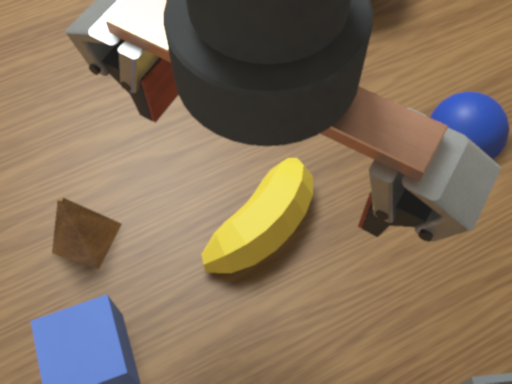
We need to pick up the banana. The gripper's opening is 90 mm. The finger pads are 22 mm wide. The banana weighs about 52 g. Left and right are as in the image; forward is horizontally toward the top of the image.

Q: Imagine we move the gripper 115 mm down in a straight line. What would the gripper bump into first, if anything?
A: Nothing
